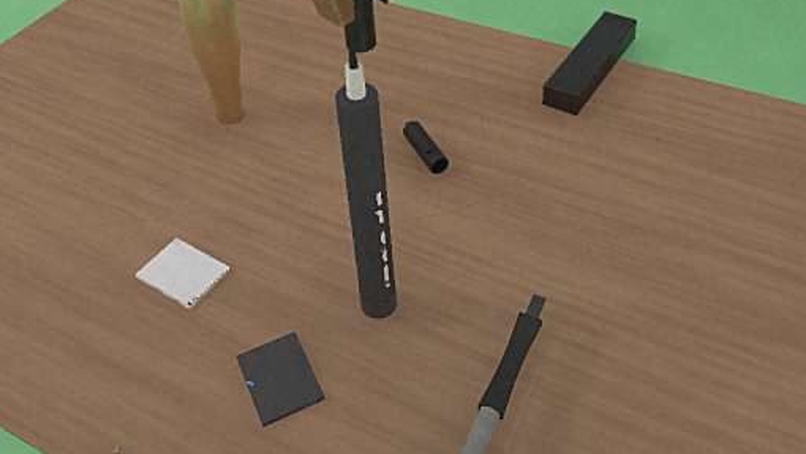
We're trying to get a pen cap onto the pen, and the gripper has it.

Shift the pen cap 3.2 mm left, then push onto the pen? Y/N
Yes. It's already straight, so go ahead.
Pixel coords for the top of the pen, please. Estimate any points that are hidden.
(351, 47)
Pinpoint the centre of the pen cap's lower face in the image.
(361, 44)
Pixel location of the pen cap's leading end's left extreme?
(345, 46)
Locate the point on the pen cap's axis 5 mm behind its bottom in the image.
(360, 31)
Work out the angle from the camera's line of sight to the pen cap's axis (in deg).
55°
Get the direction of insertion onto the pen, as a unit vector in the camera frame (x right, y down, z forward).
[0.06, 0.81, 0.58]
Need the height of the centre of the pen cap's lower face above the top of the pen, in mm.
0.8 mm
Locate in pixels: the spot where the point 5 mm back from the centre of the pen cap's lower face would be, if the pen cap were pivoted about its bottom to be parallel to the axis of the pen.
(360, 31)
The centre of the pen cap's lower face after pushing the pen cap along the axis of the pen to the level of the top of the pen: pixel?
(361, 46)
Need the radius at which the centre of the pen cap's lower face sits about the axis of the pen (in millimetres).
3.2 mm
